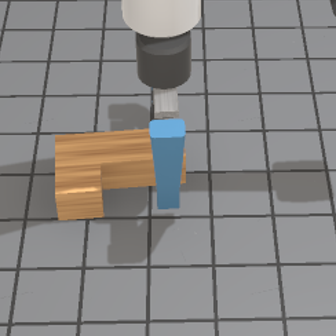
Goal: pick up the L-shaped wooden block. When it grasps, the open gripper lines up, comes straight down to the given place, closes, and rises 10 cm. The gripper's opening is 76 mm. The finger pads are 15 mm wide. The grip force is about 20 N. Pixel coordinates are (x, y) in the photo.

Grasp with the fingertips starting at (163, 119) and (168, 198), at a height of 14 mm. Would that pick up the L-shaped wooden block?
Yes.
